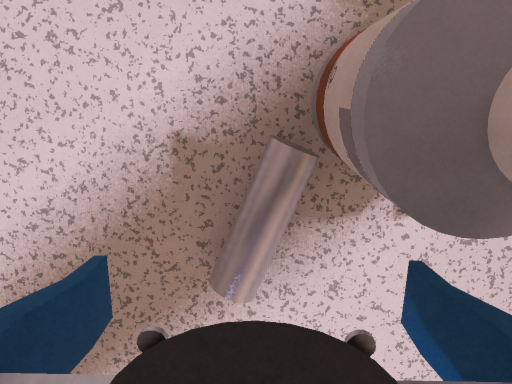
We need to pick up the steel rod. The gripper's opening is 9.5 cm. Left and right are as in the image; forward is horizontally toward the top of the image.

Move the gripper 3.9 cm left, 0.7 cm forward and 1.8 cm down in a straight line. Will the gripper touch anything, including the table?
No
